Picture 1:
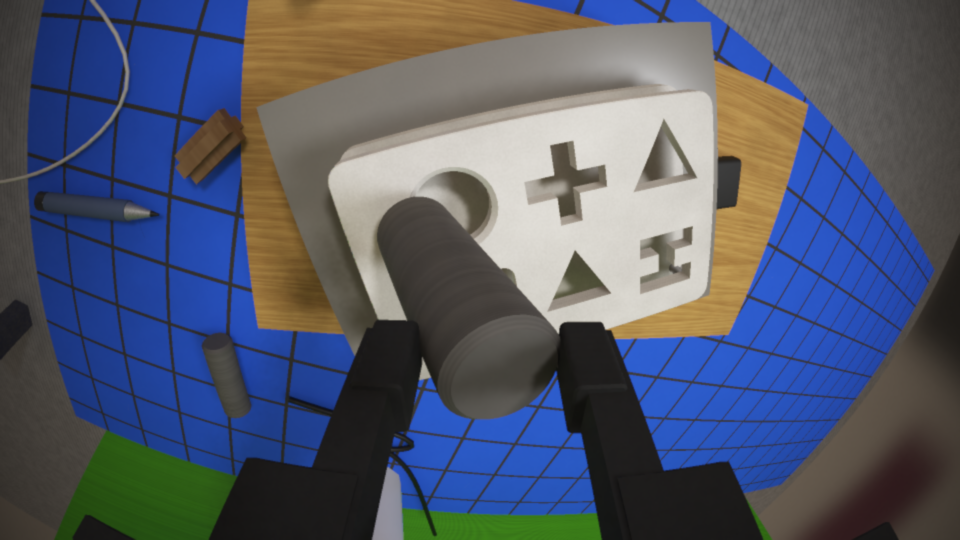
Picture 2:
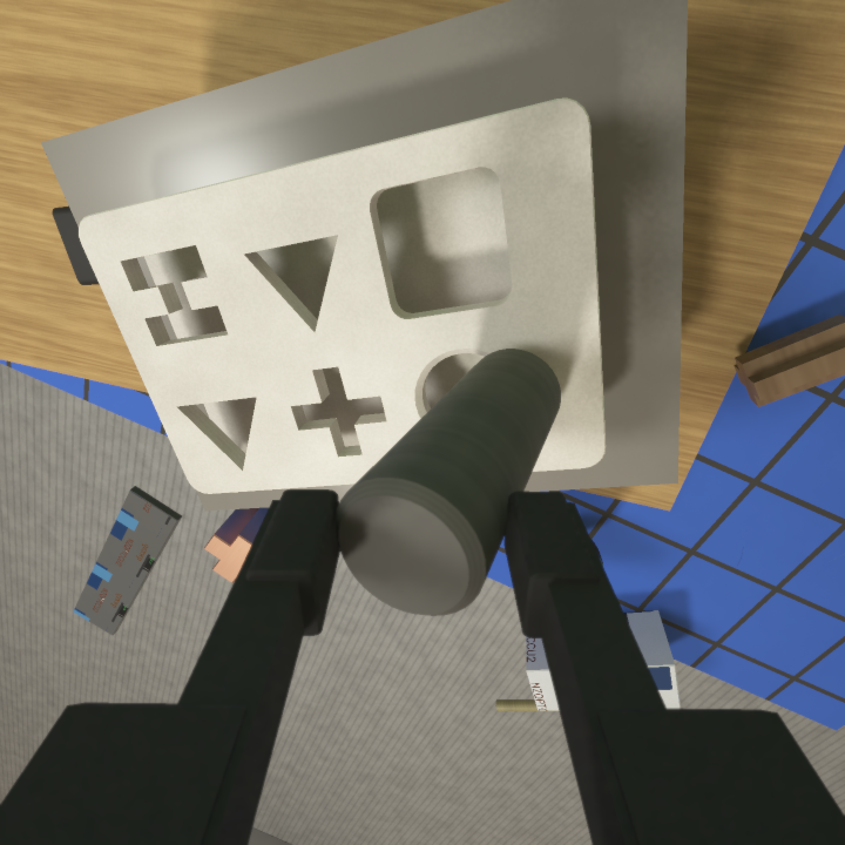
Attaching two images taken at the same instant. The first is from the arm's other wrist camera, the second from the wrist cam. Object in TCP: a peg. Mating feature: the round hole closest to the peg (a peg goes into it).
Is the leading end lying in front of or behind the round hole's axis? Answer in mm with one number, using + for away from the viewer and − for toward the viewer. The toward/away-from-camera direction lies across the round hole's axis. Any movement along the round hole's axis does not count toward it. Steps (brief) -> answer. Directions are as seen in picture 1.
Picture 1: leading end at (414, 232), round hole at (452, 211)
Picture 2: leading end at (514, 392), round hole at (466, 400)
Let g be the gap along the axis, d the offset away from picture 1's camera, and s the offset to the right in picture 1
s ≈ -14.1 mm
In picture 1 it looks 3.1 mm out along the axis: 0.35 g + 0.93 d + 0.13 s = 3.1
In picture 2 it looks -5.6 mm out along the axis: 0.41 g - 0.88 d + 0.25 s = -5.6
Solving: g = 3.5 mm, d = 4.0 mm
So: 4.0
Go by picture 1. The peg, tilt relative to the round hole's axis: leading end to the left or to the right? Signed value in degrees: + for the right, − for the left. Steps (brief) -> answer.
Leading end at (414, 232)
50 mm back along its center line: (462, 308)
If it were straight, that would be at (417, 313)
The difference has a component of 44.8 px to the right
At about 4.17 px/mm, that's 44.8 / 4.17 = 10.7 mm
Its tail end leans asin(10.7 / 50) = 12° that way, so its leading end points to the left
So: -12
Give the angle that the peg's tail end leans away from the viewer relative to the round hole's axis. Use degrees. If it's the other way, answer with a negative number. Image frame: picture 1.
2
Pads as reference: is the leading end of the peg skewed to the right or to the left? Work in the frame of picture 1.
left
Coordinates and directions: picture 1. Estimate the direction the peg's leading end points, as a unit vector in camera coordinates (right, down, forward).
[-0.38, -0.44, 0.82]
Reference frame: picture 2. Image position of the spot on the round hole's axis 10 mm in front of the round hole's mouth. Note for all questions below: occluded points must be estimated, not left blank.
(463, 413)
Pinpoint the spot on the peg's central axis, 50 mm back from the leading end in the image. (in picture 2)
(455, 477)
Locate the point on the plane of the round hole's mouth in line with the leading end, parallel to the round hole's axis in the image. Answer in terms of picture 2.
(514, 387)
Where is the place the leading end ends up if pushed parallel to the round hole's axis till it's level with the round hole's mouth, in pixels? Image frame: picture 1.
(414, 228)
